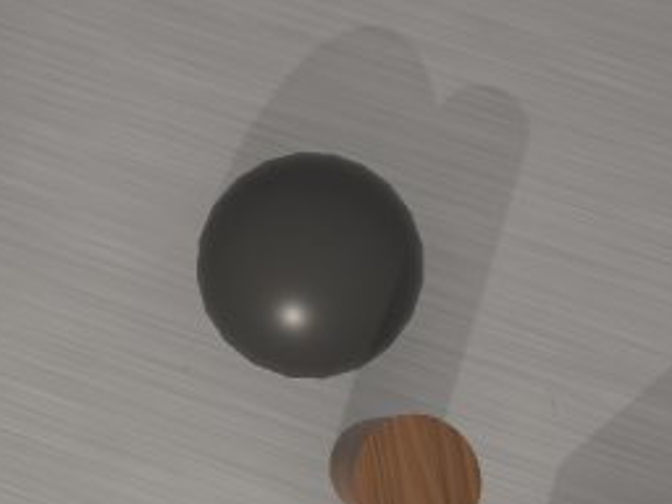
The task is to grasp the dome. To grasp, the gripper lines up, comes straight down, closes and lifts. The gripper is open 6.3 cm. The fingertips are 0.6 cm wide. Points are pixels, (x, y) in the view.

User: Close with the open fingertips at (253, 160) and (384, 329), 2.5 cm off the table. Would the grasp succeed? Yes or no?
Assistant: No
